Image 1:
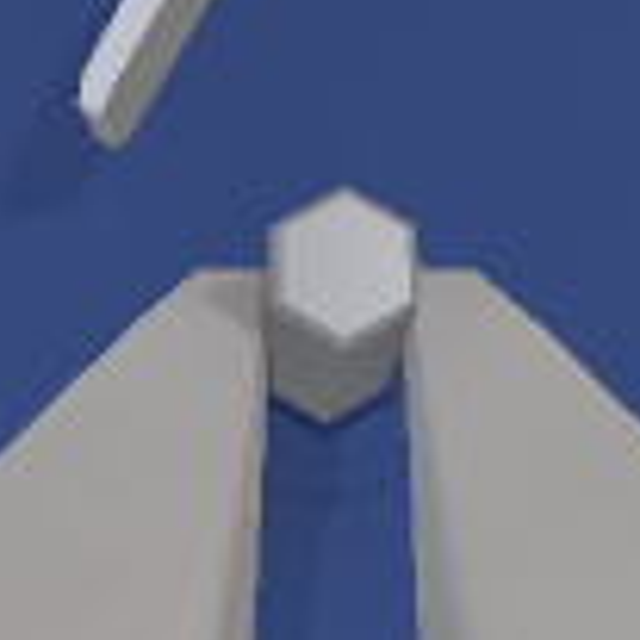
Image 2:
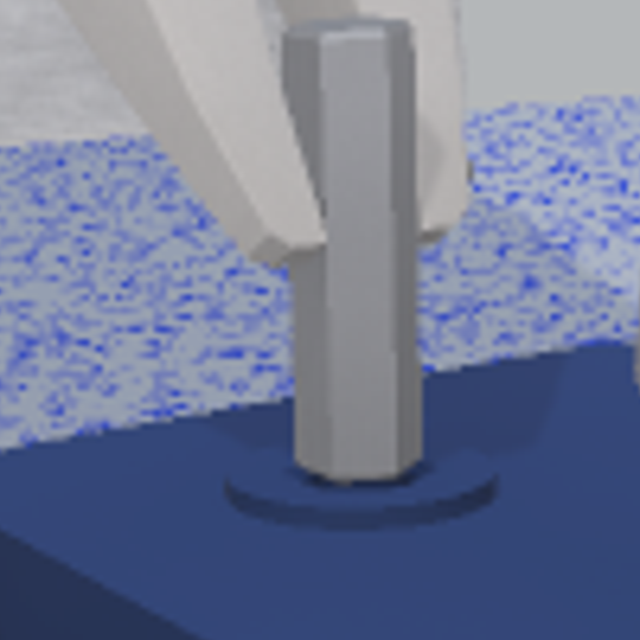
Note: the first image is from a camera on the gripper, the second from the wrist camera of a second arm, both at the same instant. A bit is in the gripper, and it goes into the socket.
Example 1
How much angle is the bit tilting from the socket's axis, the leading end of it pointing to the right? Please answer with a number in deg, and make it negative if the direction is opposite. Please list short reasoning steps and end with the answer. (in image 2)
Leading end at (359, 466)
30 mm back along its center line: (348, 54)
If it were straight, that would be at (347, 52)
The difference has a component of 0.9 px to the right
At about 14.45 px/mm, that's 0.9 / 14.45 = 0.1 mm
Its tail end leans asin(0.1 / 30) = 0° that way
So: 0

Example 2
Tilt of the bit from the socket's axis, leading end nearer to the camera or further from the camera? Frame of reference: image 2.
further
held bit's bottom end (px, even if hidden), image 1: (325, 358)
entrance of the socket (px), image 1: (325, 359)
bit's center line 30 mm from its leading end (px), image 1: (343, 273)
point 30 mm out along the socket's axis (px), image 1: (330, 293)
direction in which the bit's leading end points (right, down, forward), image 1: [-0.04, 0.19, 0.98]
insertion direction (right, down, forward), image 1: [-0.01, 0.15, 0.99]
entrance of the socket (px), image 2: (359, 470)
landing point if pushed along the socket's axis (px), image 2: (359, 470)
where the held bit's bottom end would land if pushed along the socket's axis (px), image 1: (325, 359)

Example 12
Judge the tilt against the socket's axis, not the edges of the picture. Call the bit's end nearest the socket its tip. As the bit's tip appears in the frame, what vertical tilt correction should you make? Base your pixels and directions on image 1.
Tip tilted up

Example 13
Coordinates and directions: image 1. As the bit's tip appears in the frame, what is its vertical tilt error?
Tip tilted down

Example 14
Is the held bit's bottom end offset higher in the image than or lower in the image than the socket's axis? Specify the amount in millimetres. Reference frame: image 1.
0.0 mm
